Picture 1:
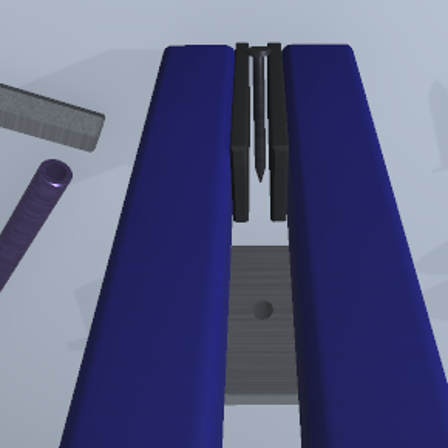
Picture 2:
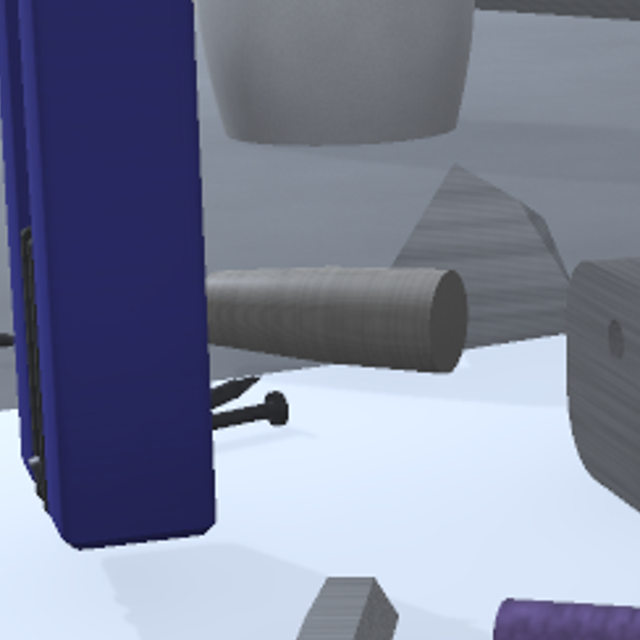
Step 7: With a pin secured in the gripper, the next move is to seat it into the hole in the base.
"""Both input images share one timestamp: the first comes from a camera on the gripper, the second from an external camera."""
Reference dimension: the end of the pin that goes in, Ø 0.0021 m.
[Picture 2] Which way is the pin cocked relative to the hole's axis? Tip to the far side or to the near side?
Near side
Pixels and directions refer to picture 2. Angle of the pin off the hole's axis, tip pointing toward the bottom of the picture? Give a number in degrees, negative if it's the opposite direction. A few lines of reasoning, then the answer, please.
Tip at x=260, y=376
20 mm back along its center line: x=90, y=454
If it were straight, that would be at x=76, y=396
The difference has a component of 59.9 px toward the bottom of the picture
At about 9.4 px/mm, that's 59.9 / 9.4 = 6.4 mm
Its back end leans asin(6.4 / 20) = 19° that way, so its tip points toward the top of the picture
Answer: -19
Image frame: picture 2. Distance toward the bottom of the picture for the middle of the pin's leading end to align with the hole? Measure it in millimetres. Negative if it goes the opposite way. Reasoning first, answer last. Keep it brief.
Tip at x=260, y=376, hole at x=615, y=340
Gap along the axis ≈ 41.8 mm
Pushed straight in, it lands at x=616, y=339
Its miss has a component of 1.3 px toward the top of the picture
Scale that way ≈ 8.69 px/mm
Offset = 1.3 / 8.69 = 0.1 mm
Answer: 0.1
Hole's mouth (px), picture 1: x=262, y=309
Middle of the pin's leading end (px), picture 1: x=260, y=182
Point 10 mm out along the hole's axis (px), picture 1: x=262, y=283
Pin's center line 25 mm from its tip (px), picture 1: x=258, y=54
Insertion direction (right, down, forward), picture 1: [0.01, 0.82, 0.57]
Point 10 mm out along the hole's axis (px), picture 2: x=534, y=349
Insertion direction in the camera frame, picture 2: [0.94, -0.08, 0.33]
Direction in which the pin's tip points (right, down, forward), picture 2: [0.88, -0.40, 0.25]
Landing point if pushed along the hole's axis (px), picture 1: x=261, y=310
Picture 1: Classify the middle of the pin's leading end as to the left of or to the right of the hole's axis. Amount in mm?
Left, 0.3 mm
